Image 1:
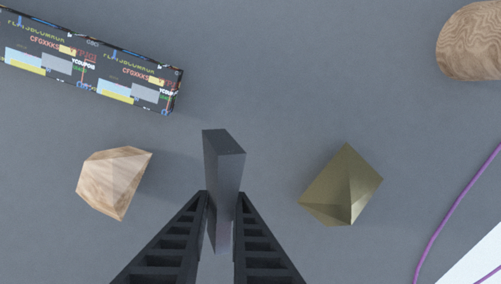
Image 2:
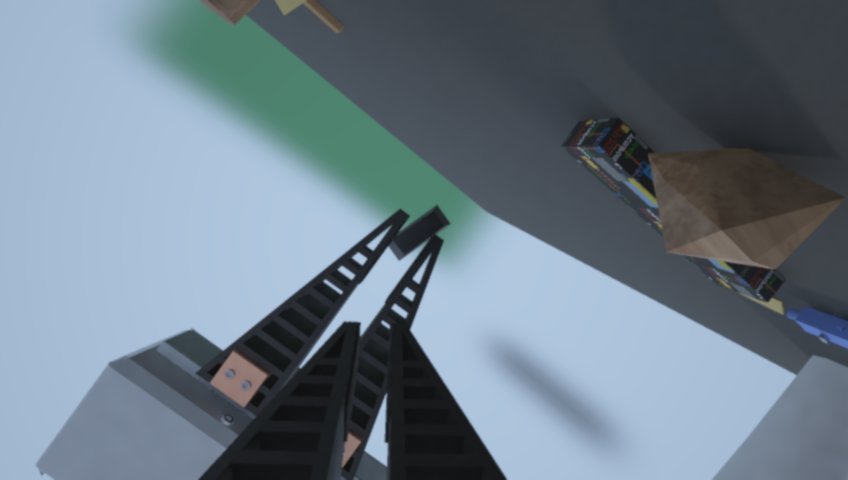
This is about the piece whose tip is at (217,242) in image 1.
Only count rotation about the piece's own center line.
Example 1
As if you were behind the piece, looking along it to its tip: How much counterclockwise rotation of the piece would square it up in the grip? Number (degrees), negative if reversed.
-18.3
